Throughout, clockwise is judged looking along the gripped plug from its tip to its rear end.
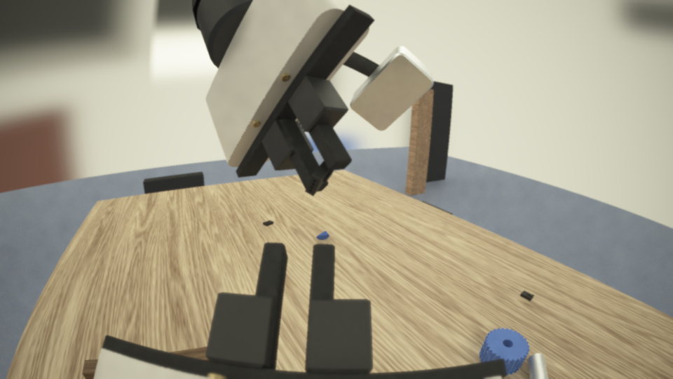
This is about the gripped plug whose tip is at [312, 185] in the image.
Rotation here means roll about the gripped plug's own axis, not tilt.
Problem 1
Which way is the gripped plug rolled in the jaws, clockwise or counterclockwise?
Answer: counterclockwise
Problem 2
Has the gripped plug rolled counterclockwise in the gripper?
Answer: yes
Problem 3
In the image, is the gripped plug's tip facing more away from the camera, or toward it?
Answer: toward
